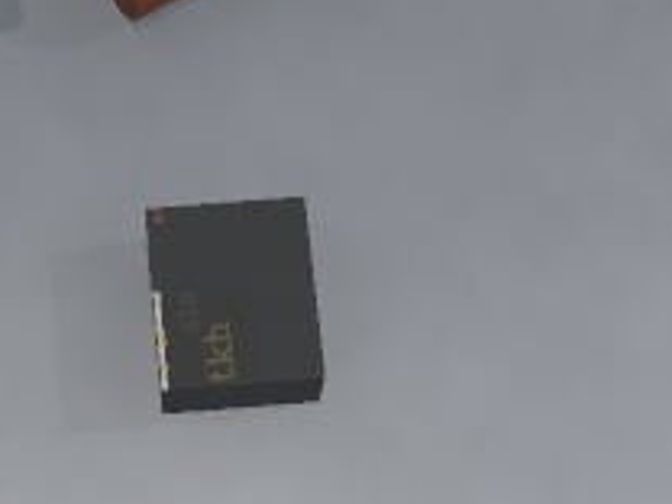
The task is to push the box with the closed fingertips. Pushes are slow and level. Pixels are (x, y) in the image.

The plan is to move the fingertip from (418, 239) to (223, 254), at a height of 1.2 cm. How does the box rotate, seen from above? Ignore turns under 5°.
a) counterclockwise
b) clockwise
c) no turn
a
